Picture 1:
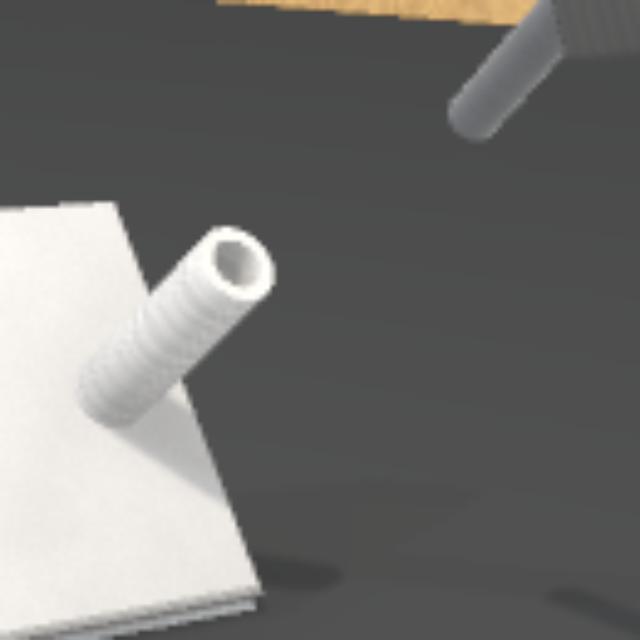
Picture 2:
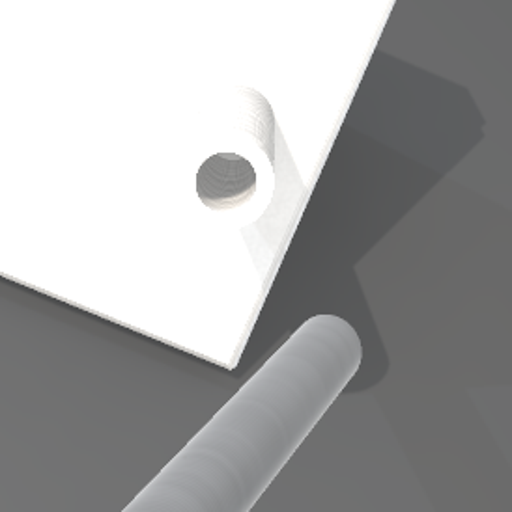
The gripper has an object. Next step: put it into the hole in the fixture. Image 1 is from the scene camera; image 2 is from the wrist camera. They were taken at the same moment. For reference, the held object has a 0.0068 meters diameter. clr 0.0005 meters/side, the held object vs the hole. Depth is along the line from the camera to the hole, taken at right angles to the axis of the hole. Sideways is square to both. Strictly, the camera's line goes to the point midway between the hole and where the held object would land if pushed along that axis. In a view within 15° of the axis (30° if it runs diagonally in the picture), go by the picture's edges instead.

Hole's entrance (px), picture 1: (237, 263)
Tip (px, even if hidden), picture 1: (470, 119)
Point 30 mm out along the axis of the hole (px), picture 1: (347, 150)
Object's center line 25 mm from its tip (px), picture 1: (542, 37)
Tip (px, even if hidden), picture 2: (330, 346)
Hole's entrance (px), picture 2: (226, 182)
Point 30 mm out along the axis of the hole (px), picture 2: (215, 248)
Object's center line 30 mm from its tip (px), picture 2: (221, 473)
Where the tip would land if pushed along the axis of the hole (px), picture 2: (318, 238)
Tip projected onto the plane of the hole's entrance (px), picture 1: (317, 268)

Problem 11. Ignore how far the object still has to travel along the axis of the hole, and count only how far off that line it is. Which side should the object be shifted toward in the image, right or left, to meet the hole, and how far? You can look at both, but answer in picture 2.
Left, 11.5 mm

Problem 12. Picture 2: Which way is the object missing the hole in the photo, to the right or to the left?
It's missing it to the right.

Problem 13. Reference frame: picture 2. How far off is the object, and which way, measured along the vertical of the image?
7.2 mm toward the bottom

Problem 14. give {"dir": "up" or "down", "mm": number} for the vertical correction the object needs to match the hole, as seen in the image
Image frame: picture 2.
{"dir": "up", "mm": 7.2}

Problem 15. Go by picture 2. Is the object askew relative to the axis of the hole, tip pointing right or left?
Right

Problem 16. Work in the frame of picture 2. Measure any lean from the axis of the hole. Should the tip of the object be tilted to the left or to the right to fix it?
The tip should be tilted to the left.
